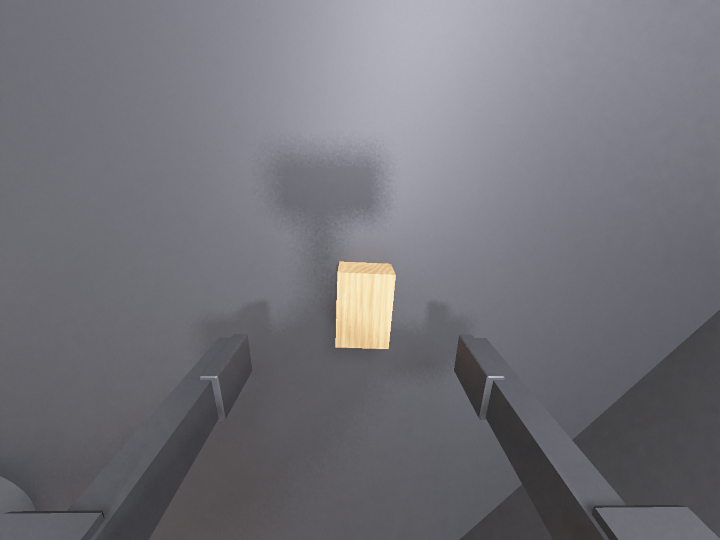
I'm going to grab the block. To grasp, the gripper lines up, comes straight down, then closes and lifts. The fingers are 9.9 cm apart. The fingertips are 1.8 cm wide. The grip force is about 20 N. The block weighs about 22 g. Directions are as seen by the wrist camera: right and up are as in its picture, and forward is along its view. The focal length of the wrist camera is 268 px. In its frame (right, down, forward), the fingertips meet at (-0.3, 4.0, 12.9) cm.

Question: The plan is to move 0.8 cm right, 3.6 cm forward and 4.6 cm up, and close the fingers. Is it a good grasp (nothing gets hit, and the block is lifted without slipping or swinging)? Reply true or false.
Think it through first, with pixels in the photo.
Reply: Open fingertips: (287, 259) and (448, 261)
Their height above the table: 0.7 cm
Way in: clear.
The fingers overlap it by 1.5 cm from their tips.
Width at the pads: 3.3 cm
Once gripped, the pads press on it head-on.
Weight: about 22 g
Center of mass: (363, 304), 2.4 cm horizontally from the middle of where it's gripped
The pads can hold that.
Answer: true

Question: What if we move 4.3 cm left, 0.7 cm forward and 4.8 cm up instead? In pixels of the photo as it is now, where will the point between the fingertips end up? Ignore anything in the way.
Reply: (269, 253)

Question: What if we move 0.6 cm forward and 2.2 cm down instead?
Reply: (354, 392)
